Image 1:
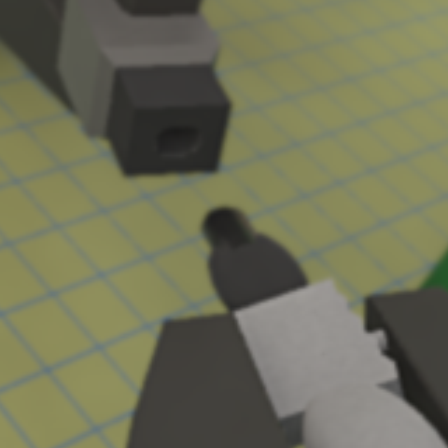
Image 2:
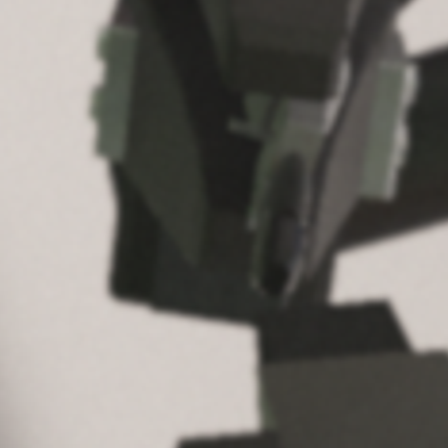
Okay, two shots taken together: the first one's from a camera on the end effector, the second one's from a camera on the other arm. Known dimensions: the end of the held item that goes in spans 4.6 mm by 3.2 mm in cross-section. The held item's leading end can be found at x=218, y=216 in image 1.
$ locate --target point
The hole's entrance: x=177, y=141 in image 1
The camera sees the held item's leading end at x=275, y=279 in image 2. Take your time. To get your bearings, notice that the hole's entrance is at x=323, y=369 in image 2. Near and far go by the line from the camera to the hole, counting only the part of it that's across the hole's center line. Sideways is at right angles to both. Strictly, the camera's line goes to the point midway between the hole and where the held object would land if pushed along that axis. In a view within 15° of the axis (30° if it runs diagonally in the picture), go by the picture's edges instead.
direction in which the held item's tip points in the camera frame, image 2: [-0.28, 0.29, -0.91]
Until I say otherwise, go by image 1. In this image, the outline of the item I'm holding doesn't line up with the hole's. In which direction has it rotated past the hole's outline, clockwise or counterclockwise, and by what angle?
Counterclockwise, 21°.
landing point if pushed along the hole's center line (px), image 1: x=184, y=149
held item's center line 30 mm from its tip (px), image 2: x=292, y=126
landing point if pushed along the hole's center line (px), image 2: x=307, y=359
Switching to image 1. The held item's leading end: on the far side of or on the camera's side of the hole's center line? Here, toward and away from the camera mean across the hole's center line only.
far side
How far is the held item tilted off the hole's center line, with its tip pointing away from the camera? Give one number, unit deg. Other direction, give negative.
14
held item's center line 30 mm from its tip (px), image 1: x=332, y=397
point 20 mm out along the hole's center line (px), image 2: x=265, y=227
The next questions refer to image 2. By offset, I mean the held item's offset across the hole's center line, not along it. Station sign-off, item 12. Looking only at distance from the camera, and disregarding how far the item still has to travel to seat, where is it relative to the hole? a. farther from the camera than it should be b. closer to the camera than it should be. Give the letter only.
b
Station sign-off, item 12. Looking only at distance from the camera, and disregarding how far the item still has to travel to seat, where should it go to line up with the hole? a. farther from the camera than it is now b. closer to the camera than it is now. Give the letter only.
a
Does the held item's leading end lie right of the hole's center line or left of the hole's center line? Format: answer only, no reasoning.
left
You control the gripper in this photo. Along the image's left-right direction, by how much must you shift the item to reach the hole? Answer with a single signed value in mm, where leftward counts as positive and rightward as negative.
-1 mm
